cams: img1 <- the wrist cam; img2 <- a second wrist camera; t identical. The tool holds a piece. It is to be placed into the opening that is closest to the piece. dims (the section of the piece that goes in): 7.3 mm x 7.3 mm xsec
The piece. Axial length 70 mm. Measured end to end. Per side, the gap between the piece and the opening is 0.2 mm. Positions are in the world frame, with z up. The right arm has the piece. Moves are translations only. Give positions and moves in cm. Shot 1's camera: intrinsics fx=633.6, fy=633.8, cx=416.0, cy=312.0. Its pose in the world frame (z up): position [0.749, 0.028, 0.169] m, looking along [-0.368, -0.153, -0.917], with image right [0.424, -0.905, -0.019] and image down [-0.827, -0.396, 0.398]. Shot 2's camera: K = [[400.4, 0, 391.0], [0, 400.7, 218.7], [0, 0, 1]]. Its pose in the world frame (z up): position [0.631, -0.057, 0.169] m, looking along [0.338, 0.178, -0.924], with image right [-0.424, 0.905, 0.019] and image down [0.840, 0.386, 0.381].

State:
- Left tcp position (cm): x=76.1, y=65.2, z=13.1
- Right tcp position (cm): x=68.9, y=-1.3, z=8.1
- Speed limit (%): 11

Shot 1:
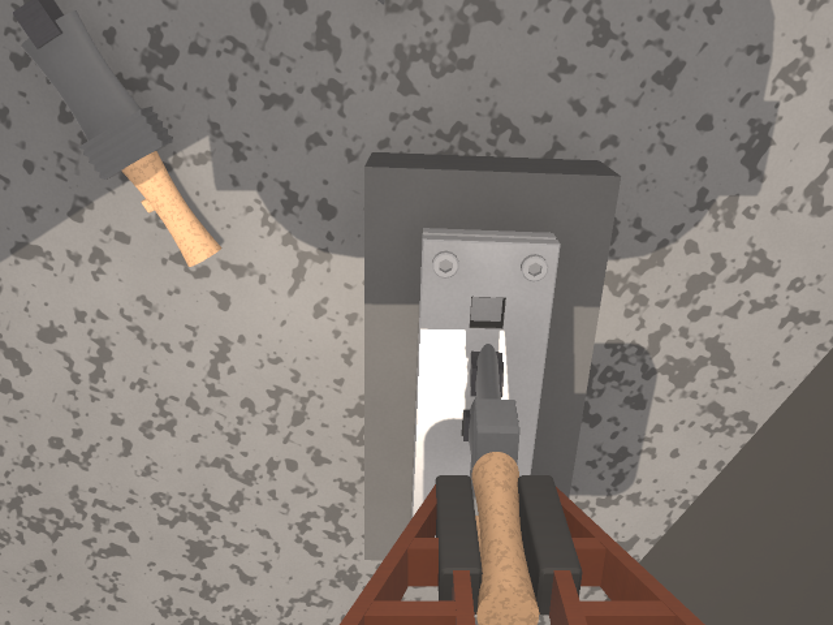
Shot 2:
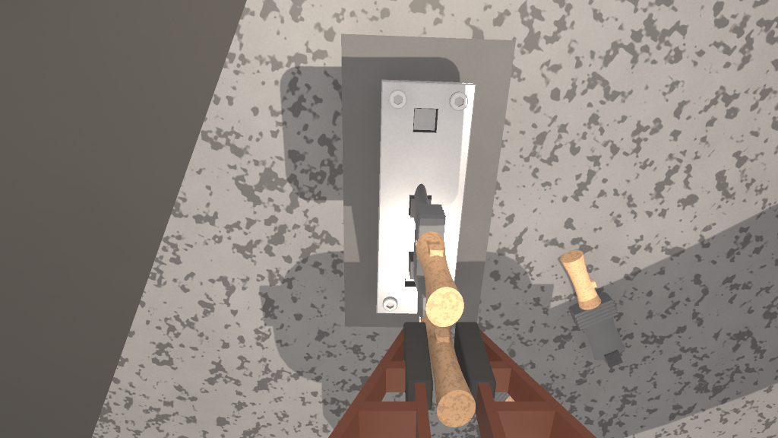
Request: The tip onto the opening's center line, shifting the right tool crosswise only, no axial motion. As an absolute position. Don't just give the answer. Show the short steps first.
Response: Now at x=68.9, y=-1.3, z=8.1
Move by x=1.0, y=0.4, z=0.0
x: 68.9 + 1.0 = 69.9
y: -1.3 + 0.4 = -0.9
z: 8.1 + 0.0 = 8.1
So: x=69.9, y=-0.9, z=8.1

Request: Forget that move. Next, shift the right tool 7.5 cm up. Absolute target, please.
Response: x=68.9, y=-1.3, z=15.6

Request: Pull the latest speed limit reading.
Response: 11%
